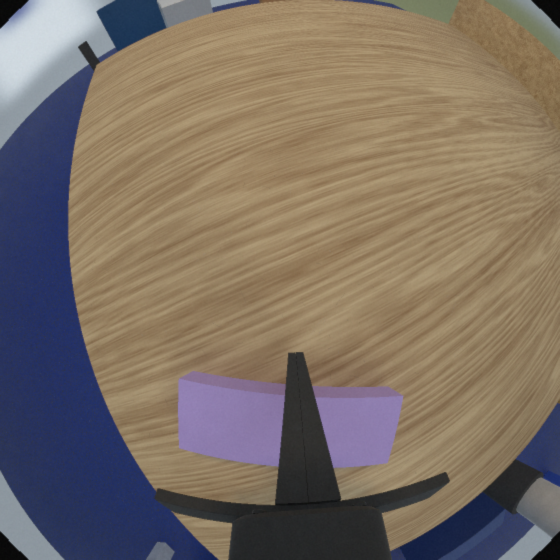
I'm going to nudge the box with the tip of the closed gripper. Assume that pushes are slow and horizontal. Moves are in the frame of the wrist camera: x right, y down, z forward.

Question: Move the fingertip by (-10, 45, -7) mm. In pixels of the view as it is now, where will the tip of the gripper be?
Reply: (281, 417)

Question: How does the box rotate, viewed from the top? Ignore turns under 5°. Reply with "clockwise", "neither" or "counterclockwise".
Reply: counterclockwise
